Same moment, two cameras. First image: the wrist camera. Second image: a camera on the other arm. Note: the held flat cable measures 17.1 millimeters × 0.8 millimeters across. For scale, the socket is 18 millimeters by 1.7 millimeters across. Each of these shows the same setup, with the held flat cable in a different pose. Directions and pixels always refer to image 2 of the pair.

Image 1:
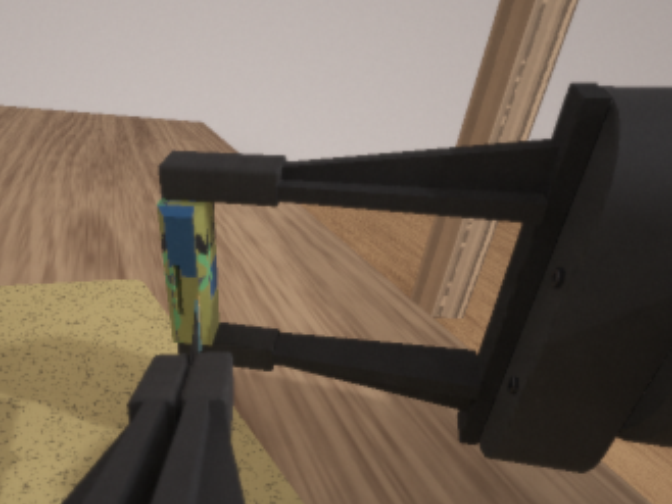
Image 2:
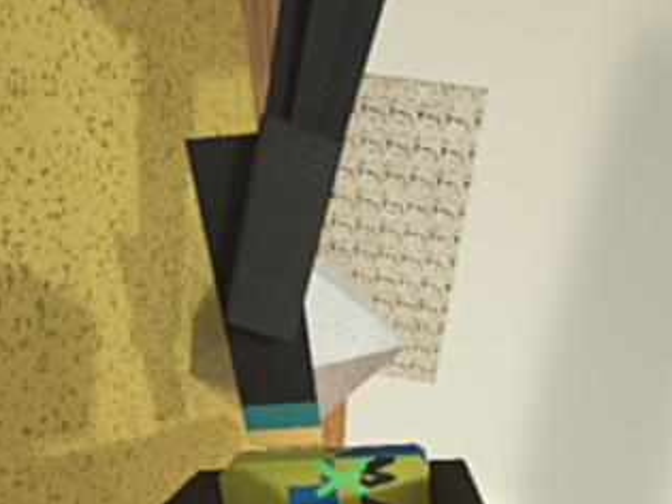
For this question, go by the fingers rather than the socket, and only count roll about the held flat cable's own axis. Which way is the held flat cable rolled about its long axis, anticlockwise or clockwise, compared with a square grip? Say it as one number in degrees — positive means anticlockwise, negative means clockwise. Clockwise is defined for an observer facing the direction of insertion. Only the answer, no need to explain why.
-3
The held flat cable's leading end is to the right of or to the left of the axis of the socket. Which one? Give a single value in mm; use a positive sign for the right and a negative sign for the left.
-7
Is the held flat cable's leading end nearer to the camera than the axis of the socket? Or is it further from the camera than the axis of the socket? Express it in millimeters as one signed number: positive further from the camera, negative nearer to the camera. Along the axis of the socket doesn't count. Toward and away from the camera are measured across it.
-6
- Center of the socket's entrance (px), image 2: (315, 450)

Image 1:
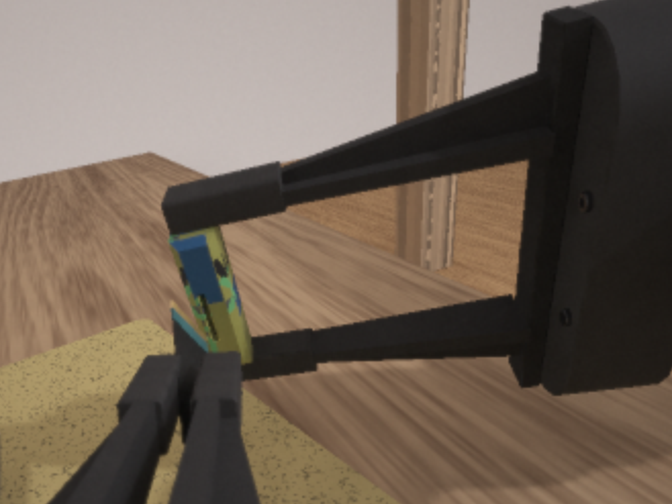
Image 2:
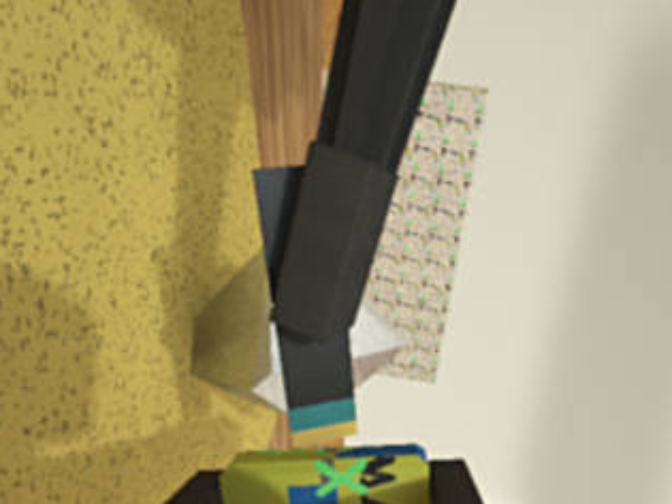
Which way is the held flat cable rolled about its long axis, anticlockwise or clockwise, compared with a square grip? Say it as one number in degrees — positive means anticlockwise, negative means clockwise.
+32
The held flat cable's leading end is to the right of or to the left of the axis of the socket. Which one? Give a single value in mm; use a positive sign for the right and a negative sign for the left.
+3
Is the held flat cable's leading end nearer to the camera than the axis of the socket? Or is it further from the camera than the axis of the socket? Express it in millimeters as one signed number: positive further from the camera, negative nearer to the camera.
+6
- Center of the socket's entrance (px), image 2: (315, 450)
